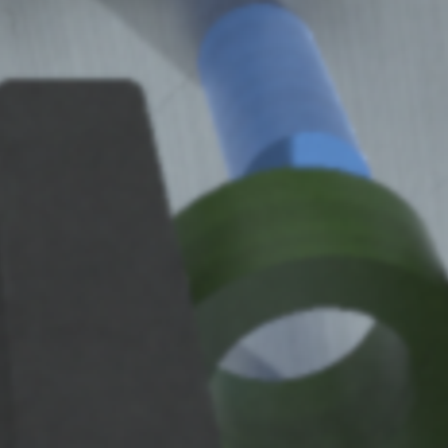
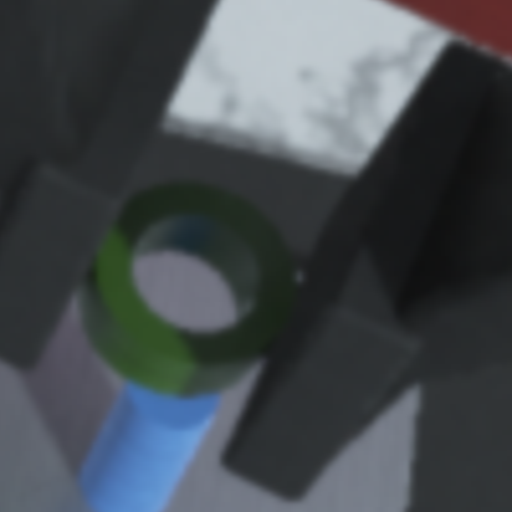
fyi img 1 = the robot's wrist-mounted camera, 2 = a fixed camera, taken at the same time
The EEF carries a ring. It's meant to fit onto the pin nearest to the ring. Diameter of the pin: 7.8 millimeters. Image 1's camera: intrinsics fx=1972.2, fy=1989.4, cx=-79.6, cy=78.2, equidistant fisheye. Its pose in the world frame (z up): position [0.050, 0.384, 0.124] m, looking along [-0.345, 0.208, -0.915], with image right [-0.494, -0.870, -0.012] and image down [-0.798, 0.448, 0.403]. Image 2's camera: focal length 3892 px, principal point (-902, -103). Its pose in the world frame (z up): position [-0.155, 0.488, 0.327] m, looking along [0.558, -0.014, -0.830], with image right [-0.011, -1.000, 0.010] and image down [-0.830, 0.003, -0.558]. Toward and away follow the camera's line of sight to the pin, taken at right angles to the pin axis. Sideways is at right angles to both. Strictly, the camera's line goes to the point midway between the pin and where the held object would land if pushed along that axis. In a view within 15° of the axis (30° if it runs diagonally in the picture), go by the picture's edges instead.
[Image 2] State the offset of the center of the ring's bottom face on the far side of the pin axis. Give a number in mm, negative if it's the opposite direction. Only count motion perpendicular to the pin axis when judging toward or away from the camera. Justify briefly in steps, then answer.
Image 2: leading end at (174, 308), pin at (173, 389)
Image 1: leading end at (284, 299), pin at (305, 196)
Let g be the gap along the axis, d the offset away from image 2's camera, and s the offset to the right in image 2
s ≈ -3.0 mm
In image 2 it looks 6.0 mm out along the axis: 0.51 g + 0.86 d + 0.01 s = 6.0
In image 1 it looks 4.5 mm out along the axis: 0.48 g - 0.79 d + 0.37 s = 4.5
Solving: g = 11.8 mm, d = 0.0 mm
Final answer: 0.0
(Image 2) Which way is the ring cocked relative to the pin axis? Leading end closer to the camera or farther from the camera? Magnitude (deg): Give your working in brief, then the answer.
If it were straight, the ring would be seen about 32° from end-on
It's seen about 26° from end-on
Its rear end leans 32 - 26 = 6° closer to the camera, so its leading end points farther from the camera
Final answer: Farther, 6°
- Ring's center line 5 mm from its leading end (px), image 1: (301, 360)
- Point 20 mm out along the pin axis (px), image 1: (372, 390)
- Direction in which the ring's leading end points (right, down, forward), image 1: [-0.02, -0.49, 0.87]
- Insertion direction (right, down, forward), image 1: [0.01, -0.40, 0.92]
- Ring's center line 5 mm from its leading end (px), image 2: (187, 285)
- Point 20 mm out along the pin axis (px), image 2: (232, 278)
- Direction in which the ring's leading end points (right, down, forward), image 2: [0.02, 0.47, 0.88]
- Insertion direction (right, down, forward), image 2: [-0.01, 0.56, 0.83]
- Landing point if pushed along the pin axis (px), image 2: (141, 372)
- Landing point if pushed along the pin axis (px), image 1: (252, 193)
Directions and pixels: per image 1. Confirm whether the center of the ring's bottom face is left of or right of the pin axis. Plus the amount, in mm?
Left, 2.8 mm
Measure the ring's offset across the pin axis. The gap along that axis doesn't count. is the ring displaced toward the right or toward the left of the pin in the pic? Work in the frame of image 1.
toward the left
